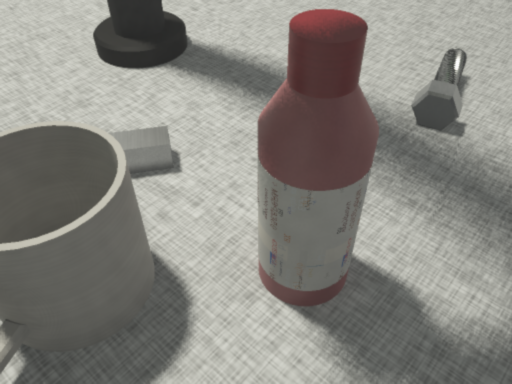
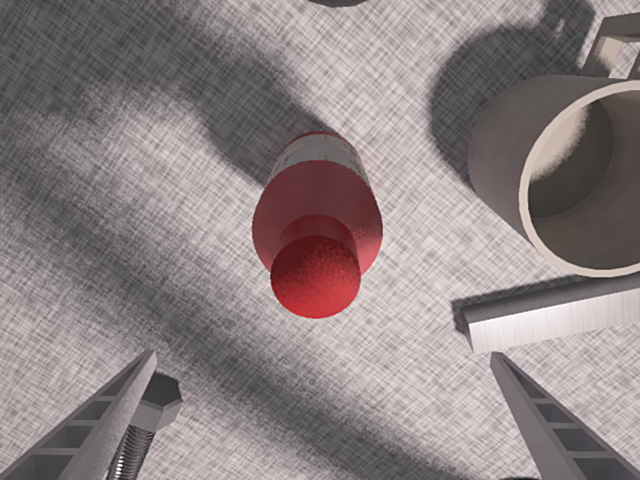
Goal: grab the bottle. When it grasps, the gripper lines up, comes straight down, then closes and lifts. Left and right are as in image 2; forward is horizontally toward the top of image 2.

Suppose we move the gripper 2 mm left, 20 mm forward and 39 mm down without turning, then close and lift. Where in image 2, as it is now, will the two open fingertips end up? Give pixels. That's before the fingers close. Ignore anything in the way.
(178, 248) and (456, 249)

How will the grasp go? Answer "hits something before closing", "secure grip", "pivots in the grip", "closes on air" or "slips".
secure grip
